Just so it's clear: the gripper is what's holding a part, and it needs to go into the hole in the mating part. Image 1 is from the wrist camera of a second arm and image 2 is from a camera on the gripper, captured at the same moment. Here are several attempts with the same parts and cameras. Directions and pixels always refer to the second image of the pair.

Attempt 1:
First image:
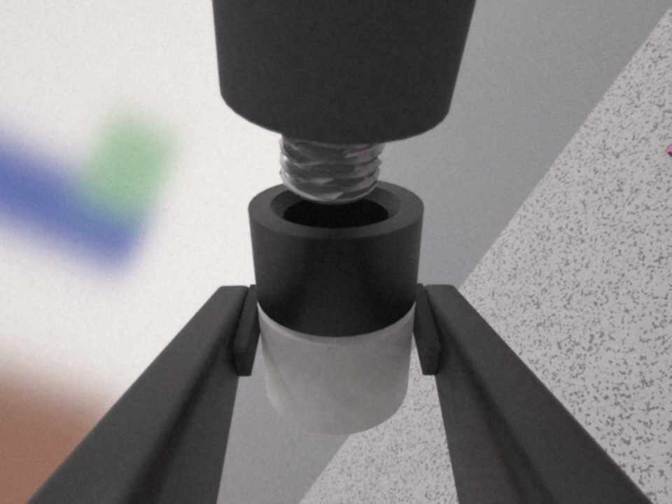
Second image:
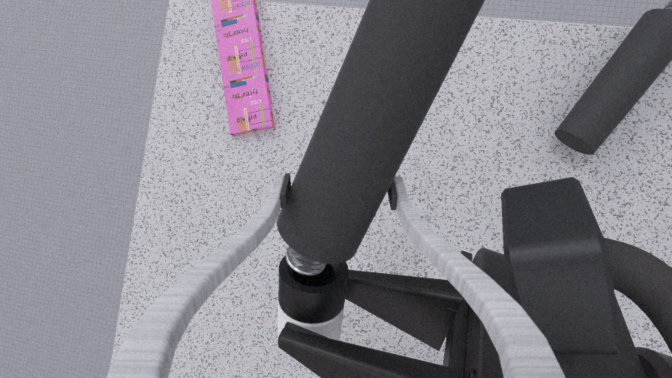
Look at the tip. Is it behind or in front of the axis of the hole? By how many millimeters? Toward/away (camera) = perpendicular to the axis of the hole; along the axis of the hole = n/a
0.2 mm behind
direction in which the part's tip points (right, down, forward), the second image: [-0.37, 0.80, 0.48]

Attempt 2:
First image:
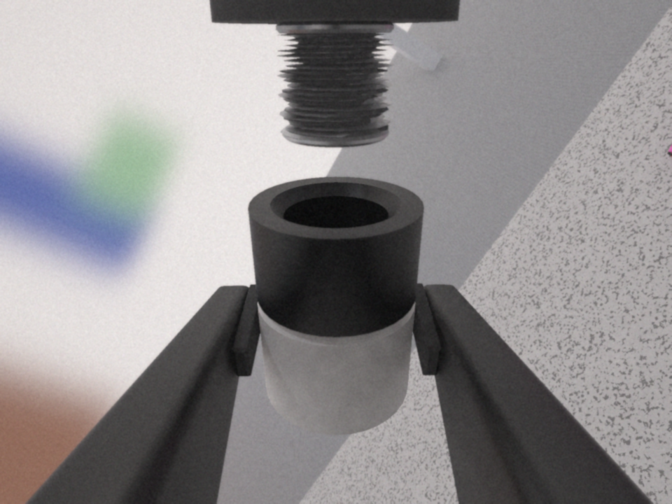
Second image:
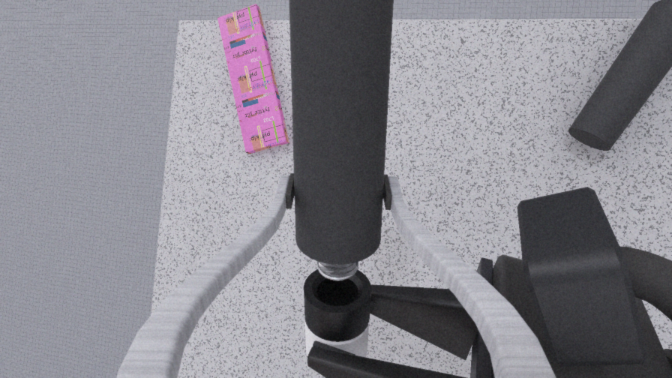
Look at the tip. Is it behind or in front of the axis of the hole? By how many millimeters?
0.0 mm
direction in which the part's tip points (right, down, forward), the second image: [-0.01, 0.87, 0.50]

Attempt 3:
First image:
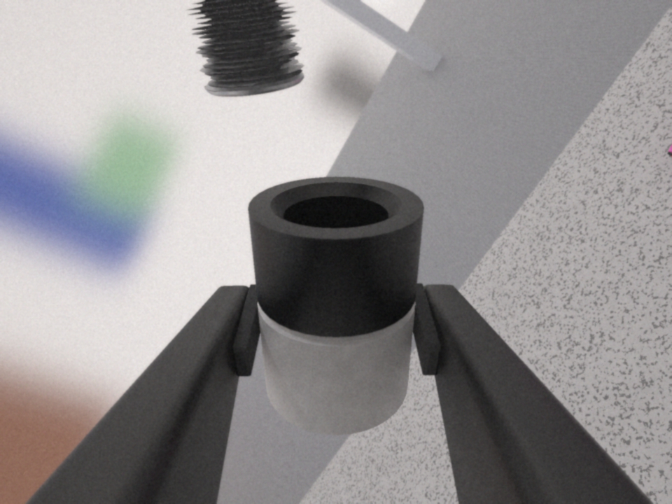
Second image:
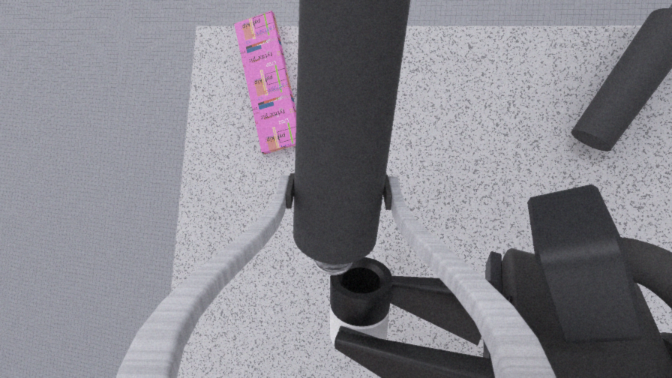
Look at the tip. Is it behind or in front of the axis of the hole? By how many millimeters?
9.4 mm in front
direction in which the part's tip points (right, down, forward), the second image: [-0.06, 0.80, 0.59]
